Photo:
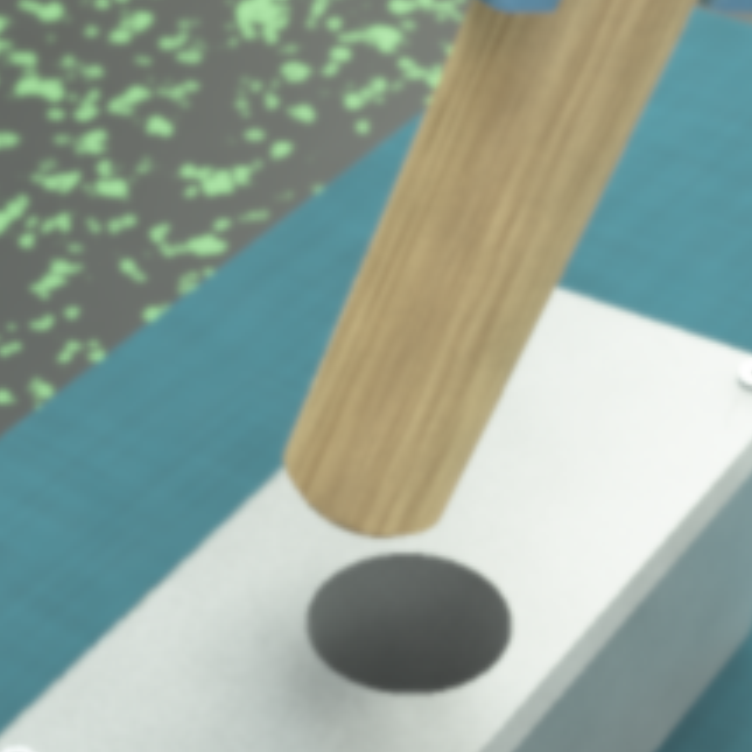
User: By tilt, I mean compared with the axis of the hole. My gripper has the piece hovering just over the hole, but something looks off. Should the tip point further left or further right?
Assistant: Further right.
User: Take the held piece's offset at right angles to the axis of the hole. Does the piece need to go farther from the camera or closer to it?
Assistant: Closer to the camera, by 6 mm.
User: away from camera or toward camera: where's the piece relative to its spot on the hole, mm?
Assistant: away from camera, 6 mm
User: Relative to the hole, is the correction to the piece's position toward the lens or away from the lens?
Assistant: Toward the lens
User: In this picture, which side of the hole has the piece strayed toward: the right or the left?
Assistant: It has strayed toward the left.
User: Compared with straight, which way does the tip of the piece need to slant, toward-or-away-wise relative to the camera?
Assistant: Away from the camera
